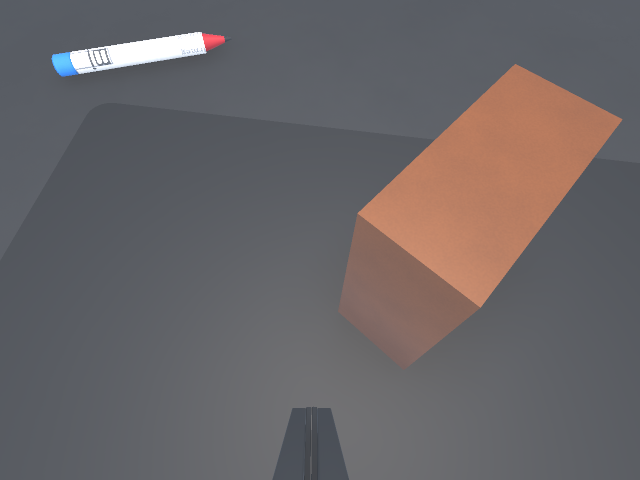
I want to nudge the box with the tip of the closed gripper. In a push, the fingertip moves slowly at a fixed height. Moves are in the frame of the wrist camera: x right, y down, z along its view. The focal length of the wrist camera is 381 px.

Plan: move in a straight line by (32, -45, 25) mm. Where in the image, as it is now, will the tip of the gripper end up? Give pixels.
(402, 266)

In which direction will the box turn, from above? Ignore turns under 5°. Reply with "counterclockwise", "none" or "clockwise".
none

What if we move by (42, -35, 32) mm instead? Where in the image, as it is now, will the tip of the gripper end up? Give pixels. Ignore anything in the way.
(424, 291)

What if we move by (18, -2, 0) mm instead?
(373, 417)

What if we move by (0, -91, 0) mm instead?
(311, 116)

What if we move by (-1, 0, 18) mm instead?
(310, 398)

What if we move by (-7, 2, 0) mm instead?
(288, 429)

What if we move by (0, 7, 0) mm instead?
(311, 448)

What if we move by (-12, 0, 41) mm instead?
(284, 375)
